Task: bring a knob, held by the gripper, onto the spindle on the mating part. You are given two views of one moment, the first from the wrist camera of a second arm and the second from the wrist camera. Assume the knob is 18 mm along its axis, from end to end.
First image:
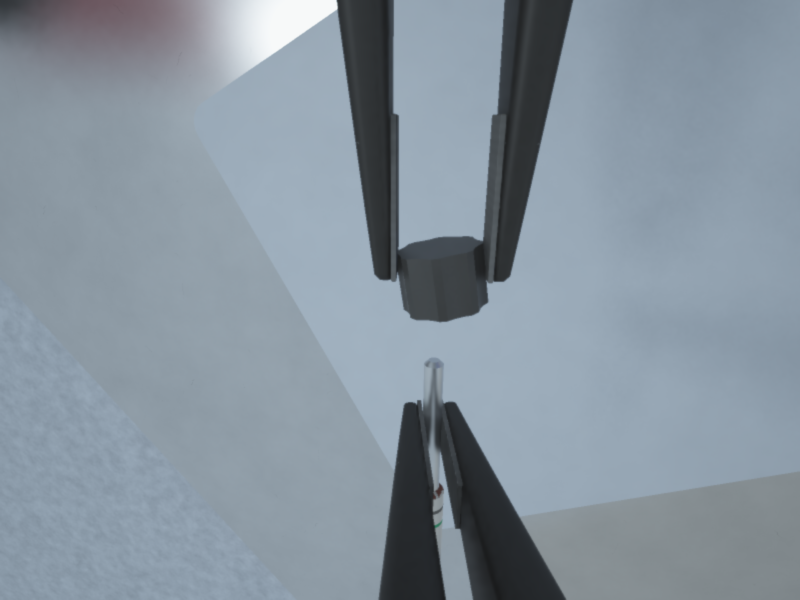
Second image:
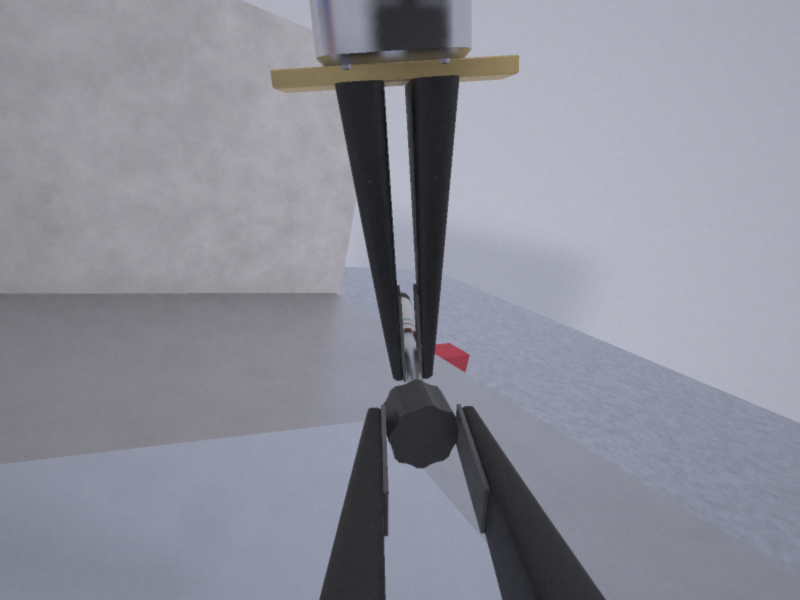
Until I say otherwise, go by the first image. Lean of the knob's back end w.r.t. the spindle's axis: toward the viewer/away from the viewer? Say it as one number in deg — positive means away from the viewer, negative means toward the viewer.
-1
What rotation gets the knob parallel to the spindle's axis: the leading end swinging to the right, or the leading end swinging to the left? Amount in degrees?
Left, 9°
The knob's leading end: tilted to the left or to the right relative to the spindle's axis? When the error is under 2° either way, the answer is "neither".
Right
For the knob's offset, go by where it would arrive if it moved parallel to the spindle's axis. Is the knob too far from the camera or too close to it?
Too close to the camera, by 2 mm.
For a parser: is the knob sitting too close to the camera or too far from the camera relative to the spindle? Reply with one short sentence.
It is too close to the camera.
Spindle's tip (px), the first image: (434, 359)
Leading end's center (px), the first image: (445, 305)
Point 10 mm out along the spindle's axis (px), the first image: (435, 330)
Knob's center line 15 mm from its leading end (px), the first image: (439, 255)
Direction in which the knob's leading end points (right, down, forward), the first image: [0.15, 0.93, 0.34]
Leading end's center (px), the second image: (413, 408)
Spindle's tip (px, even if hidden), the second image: (415, 387)
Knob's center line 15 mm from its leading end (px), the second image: (423, 433)
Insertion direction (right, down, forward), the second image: [-0.05, -0.34, 0.94]
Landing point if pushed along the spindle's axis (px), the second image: (409, 382)
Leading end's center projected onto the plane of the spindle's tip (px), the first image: (443, 363)
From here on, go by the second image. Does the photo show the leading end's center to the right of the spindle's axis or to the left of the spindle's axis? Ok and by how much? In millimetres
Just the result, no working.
Left, 2 mm
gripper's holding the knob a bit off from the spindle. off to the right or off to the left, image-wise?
to the left
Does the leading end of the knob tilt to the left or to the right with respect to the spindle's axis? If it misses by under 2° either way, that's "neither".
Left
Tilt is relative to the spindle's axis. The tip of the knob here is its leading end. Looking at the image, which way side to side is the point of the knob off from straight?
Left
